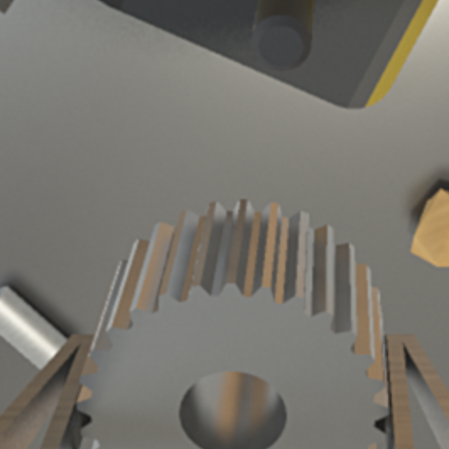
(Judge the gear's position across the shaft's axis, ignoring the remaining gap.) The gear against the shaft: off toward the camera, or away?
away
